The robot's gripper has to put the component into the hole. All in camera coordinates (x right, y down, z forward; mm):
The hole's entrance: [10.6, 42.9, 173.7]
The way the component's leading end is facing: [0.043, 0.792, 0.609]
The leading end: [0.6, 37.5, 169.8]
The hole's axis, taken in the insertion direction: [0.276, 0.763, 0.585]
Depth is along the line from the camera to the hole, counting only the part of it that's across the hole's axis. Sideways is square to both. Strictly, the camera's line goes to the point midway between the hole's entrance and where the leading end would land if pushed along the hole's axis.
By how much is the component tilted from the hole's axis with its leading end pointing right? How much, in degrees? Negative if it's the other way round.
-13

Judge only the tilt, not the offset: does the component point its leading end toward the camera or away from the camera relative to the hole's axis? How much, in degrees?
Away, 4°

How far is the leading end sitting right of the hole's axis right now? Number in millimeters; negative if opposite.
-7.4

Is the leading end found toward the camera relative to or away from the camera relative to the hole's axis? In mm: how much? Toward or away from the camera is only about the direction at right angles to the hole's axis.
Away, 2.4 mm
